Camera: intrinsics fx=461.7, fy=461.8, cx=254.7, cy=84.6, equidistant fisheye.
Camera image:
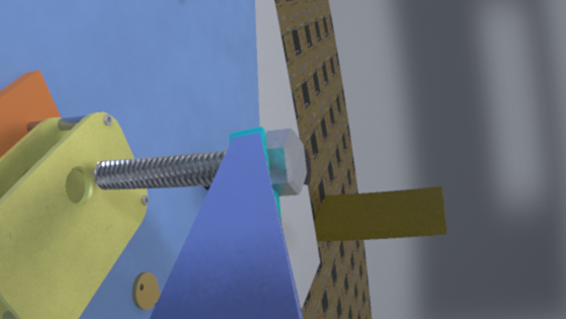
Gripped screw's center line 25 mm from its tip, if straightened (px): [165, 173]
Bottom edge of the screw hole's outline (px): [80, 204]
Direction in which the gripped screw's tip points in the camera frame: [-0.92, 0.14, 0.36]
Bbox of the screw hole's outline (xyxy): [67, 168, 91, 204]
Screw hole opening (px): [79, 186]
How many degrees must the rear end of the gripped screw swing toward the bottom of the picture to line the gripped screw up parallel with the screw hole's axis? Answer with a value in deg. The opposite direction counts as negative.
1
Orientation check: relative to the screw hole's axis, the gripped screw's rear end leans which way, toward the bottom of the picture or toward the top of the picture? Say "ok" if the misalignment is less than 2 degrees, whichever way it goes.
ok
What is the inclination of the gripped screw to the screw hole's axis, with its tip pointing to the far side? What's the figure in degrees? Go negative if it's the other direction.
0
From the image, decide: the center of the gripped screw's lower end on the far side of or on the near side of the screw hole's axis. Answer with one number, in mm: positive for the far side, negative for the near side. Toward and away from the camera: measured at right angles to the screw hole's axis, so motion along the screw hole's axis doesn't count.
6.5
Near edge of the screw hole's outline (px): [67, 186]
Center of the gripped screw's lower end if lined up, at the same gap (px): [89, 186]
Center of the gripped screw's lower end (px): [102, 175]
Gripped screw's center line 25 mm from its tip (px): [165, 172]
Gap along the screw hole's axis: 4.6 mm
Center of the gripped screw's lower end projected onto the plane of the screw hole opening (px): [92, 175]
